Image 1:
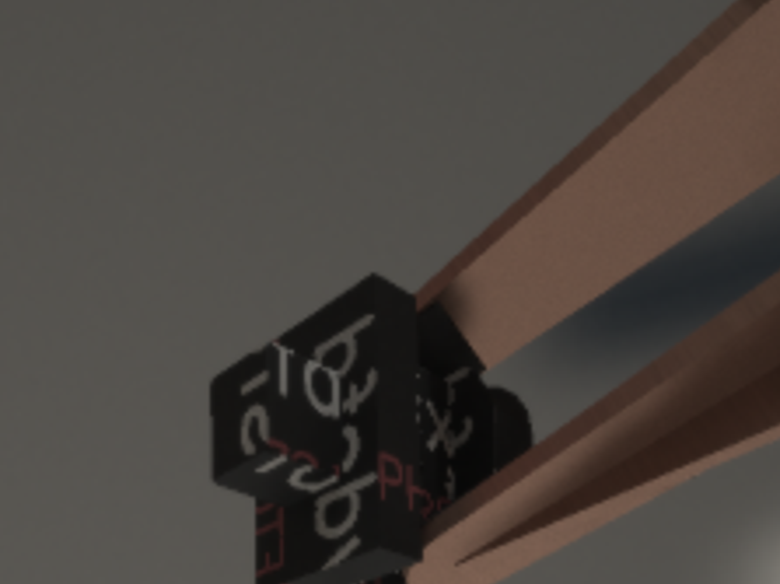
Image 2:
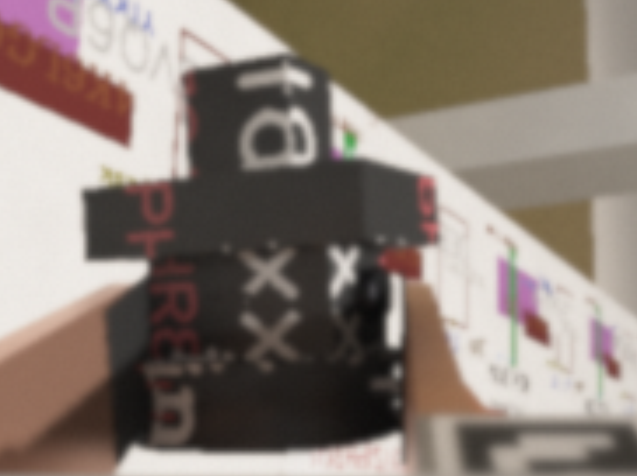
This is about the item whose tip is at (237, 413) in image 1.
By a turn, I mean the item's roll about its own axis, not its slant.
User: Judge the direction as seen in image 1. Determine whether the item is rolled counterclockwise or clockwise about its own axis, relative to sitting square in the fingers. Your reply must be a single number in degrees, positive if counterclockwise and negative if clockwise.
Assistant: -23
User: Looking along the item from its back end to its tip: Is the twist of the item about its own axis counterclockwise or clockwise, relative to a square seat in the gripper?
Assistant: Counterclockwise
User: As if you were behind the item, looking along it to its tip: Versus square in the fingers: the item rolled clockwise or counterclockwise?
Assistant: Counterclockwise
